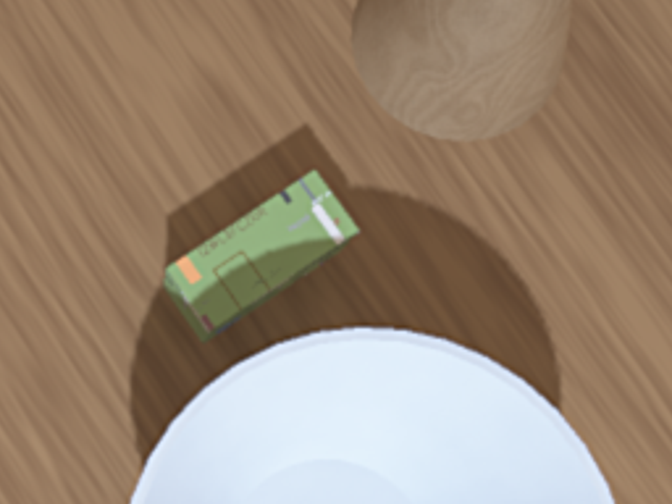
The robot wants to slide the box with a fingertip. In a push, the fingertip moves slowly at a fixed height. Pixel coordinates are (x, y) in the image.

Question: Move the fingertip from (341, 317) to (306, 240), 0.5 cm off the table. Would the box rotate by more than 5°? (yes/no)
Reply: yes
